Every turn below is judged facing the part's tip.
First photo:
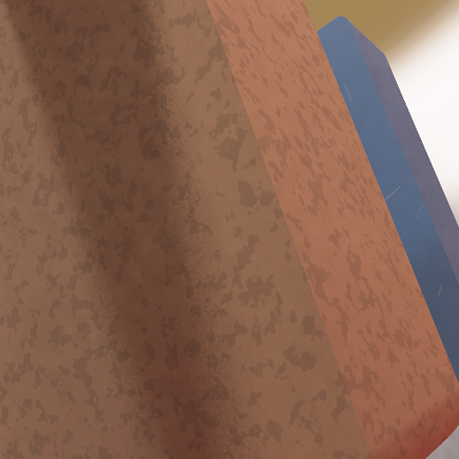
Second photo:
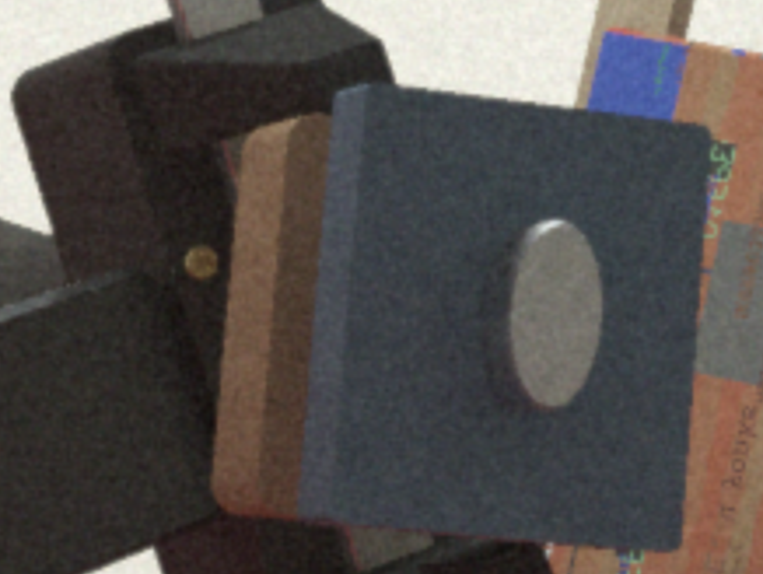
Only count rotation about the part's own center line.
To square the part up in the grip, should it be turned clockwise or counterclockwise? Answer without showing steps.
Counterclockwise
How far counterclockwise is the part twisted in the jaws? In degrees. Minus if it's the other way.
-24
